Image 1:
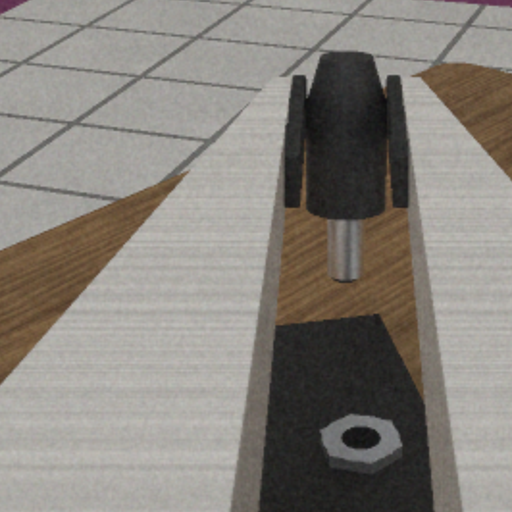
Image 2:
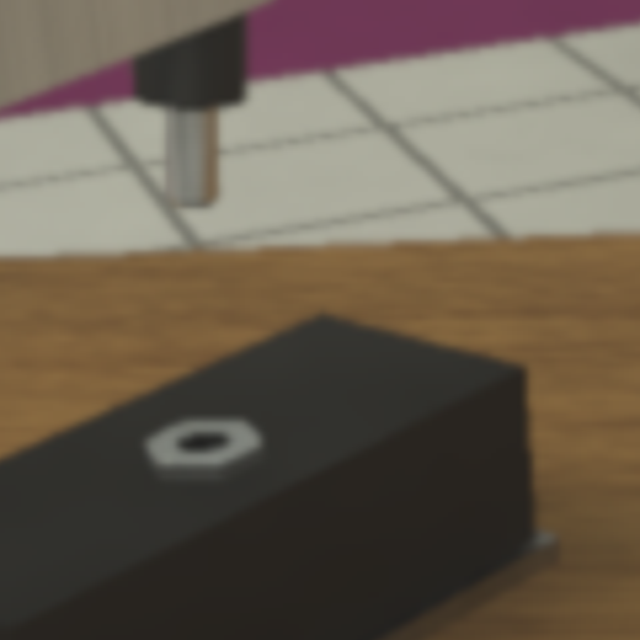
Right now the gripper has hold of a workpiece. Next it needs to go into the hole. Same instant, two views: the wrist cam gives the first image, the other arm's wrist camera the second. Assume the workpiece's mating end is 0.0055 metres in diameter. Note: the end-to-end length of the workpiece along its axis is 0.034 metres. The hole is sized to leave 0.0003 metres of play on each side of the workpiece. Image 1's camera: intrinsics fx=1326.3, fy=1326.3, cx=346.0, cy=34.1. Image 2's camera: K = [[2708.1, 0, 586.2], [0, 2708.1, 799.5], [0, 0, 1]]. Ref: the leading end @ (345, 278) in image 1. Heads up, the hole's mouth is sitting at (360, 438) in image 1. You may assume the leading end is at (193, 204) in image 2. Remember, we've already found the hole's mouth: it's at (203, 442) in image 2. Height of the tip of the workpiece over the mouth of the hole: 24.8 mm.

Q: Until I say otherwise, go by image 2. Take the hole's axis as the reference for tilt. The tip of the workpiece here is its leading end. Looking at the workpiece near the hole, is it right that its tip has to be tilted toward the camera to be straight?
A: No
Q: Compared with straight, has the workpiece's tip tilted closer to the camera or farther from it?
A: Closer to the camera.
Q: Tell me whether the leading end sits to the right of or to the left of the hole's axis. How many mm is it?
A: 2.2 mm right
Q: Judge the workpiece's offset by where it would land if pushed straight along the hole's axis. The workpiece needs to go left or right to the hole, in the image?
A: Left
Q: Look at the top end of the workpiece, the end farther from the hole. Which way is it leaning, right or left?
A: Right
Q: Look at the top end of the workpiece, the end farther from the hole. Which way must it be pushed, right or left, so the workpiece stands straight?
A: Left
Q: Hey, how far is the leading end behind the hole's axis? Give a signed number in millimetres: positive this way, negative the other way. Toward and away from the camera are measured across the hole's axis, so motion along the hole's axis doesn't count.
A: 3.9
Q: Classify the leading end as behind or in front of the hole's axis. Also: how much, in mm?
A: 3.9 mm behind
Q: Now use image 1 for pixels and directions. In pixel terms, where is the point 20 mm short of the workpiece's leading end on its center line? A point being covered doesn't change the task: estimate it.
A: (346, 147)
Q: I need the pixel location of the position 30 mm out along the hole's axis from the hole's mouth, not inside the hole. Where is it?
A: (361, 258)
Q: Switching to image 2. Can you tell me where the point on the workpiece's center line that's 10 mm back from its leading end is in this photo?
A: (191, 107)
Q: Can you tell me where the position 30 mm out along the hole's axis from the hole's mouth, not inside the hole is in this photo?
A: (167, 169)
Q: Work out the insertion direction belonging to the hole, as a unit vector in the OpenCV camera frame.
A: [0.05, 0.86, 0.51]
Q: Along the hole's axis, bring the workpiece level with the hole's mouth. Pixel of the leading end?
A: (221, 426)
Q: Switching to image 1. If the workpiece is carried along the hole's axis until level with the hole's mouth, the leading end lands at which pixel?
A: (345, 423)
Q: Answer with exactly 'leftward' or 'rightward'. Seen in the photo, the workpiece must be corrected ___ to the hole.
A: rightward
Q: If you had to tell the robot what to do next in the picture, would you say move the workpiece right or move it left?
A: I'd say move it right.
